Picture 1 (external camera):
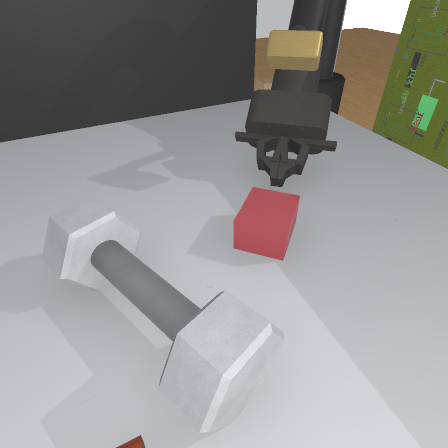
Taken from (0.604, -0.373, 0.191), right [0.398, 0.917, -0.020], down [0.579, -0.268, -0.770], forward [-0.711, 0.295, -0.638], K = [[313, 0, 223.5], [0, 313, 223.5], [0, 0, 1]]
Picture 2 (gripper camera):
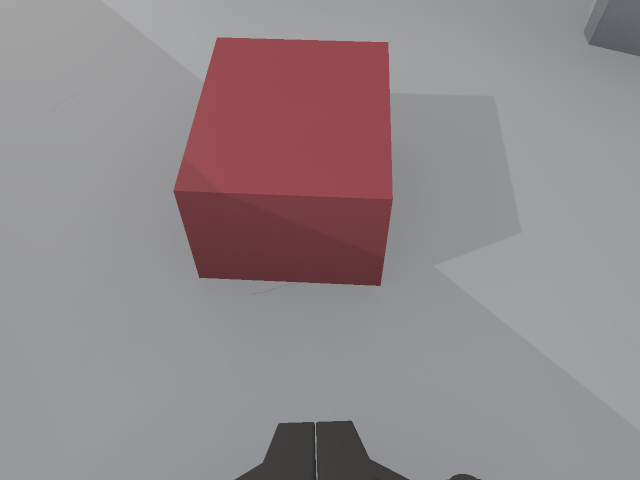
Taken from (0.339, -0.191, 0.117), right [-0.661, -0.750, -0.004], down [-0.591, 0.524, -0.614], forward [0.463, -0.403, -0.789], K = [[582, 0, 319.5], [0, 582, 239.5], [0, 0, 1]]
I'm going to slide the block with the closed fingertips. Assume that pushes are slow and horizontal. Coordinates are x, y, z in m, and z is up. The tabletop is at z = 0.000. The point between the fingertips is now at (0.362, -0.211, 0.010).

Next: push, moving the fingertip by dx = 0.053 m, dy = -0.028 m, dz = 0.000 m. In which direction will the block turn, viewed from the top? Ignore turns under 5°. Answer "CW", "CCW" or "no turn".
CW
